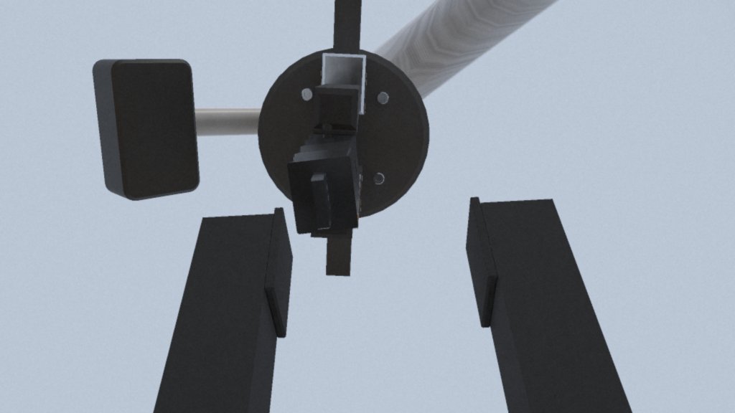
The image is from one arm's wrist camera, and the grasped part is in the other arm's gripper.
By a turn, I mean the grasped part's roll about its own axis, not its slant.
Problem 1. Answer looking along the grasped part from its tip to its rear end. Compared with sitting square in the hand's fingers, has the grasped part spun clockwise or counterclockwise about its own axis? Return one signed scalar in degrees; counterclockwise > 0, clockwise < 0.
9
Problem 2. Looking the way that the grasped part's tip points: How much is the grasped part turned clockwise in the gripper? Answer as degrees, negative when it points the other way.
9
